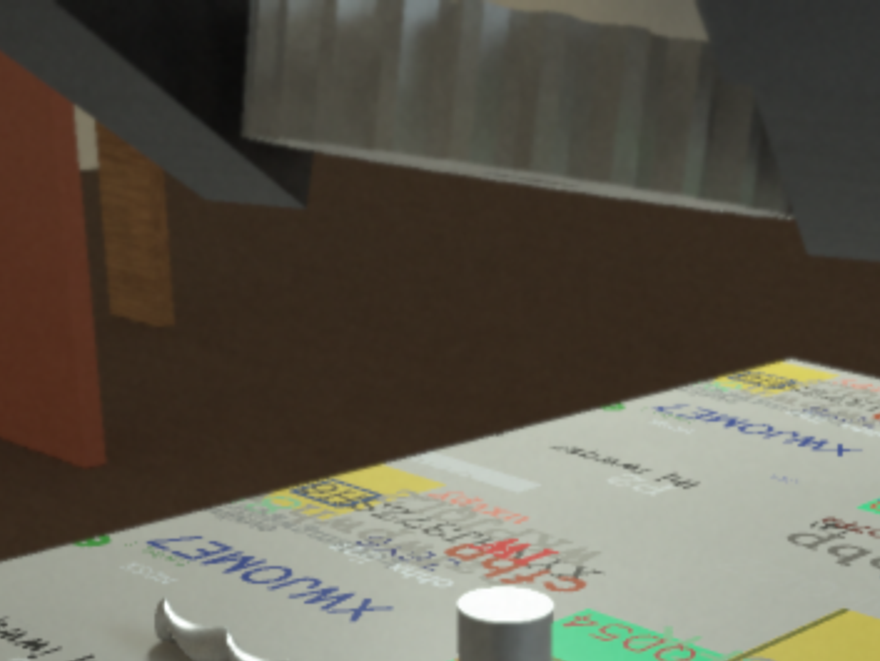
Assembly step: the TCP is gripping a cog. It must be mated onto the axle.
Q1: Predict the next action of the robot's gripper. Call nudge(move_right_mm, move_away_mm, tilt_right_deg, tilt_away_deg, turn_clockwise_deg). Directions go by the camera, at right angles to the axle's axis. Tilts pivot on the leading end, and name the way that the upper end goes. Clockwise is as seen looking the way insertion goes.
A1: nudge(-1.9, -2.3, -6, -9, 0)

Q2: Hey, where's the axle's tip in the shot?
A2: (505,604)

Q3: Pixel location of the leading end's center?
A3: (528,179)

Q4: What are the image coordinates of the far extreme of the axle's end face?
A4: (506,587)

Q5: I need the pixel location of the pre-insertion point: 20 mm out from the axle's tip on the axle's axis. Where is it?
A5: (507,417)

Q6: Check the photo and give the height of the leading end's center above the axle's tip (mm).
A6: 43

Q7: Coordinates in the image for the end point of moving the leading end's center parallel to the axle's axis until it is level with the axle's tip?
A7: (523,596)

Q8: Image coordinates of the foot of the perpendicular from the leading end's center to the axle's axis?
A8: (509,181)

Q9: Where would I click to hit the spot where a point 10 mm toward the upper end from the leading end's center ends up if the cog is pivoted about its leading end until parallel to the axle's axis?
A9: (530,68)
